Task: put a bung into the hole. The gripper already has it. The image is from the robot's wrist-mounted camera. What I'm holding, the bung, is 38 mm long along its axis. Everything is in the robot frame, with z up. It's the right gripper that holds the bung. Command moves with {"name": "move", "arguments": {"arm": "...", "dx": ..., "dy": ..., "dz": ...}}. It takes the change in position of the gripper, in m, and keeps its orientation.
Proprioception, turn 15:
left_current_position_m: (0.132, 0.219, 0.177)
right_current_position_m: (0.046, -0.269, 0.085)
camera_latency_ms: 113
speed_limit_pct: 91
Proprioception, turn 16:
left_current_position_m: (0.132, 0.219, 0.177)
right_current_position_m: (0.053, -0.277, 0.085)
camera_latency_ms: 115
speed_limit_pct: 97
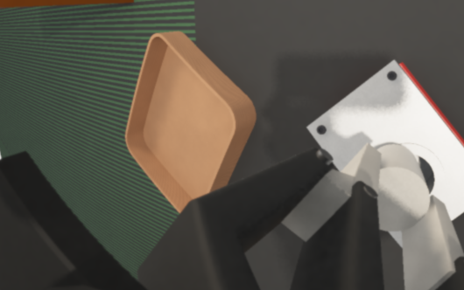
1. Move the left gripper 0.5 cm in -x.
{"name": "move", "arguments": {"arm": "left", "dx": -0.005, "dy": 0.000, "dz": 0.000}}
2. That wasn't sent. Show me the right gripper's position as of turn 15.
(0.046, -0.269, 0.085)
